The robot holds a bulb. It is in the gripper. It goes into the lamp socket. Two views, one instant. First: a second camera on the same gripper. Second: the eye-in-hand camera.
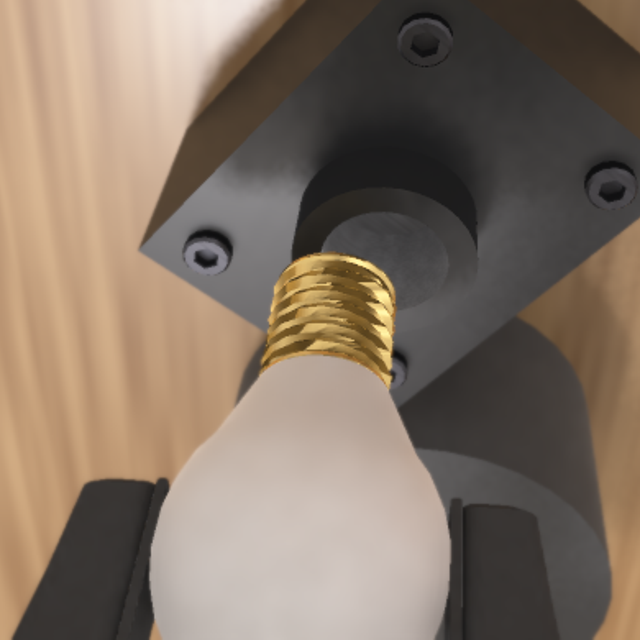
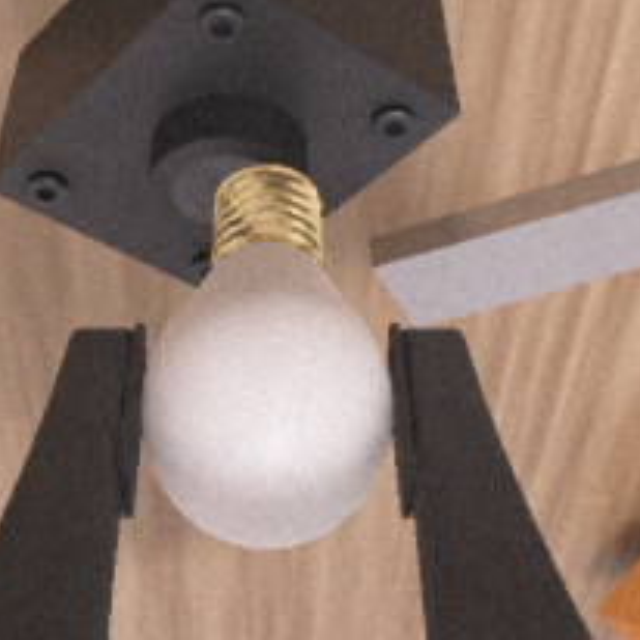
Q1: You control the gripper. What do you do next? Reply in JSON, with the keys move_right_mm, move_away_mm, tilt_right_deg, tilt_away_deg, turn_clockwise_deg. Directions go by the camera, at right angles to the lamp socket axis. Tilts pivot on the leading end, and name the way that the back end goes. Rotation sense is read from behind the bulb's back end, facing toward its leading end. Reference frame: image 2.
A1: {"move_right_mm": -4.4, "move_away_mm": 1.8, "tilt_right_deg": 0, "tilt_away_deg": 8, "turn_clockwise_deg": 0}
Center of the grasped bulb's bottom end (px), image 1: (336,290)
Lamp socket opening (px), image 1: (384,263)
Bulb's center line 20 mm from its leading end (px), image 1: (311,483)
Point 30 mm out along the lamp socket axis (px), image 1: (361,538)
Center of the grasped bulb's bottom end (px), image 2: (267,201)
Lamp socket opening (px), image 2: (227,193)
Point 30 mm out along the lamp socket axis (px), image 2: (217,453)
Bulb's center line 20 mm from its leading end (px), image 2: (267,350)
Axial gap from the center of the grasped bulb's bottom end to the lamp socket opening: 2 mm
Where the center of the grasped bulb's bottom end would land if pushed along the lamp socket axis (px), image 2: (267,183)
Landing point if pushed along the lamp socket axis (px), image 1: (338,273)
